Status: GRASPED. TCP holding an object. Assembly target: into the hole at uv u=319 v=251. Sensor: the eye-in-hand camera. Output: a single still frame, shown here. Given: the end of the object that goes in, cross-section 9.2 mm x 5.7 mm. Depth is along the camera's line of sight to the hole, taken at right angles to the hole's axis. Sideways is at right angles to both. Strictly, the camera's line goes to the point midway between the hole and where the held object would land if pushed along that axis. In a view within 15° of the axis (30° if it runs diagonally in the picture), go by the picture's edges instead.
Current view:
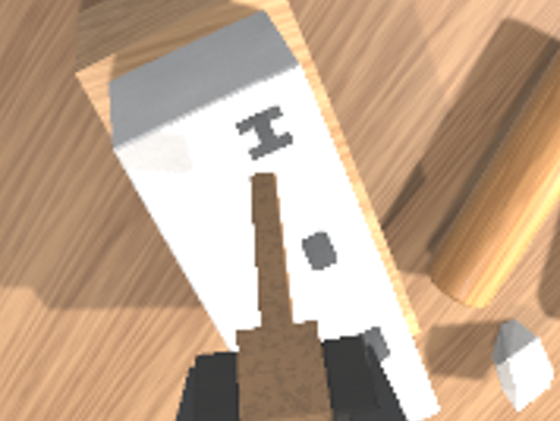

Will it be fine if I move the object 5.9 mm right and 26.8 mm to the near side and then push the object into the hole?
Not yet. That move goes the wrong way. Swing the object's back end 8.1 degrees right, pivoting on its tip. Roll it 15.4 degrees counterclockwise, as seen from its back end. Shift the object 5.9 mm right and 26.8 mm to the far side. Then guide it straight in.
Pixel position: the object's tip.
[264, 191]
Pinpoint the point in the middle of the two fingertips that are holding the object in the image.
[284, 380]
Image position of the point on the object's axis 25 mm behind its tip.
[271, 261]
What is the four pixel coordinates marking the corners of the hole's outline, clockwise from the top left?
[298, 240], [325, 228], [340, 262], [313, 273]
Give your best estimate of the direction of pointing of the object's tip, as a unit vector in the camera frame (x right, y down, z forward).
[-0.06, -0.61, 0.79]
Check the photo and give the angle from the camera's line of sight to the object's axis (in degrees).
31.1
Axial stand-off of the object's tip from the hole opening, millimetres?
10.8 mm
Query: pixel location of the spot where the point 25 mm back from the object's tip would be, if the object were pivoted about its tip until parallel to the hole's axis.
[289, 254]
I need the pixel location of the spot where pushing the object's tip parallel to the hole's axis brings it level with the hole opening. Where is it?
[255, 168]
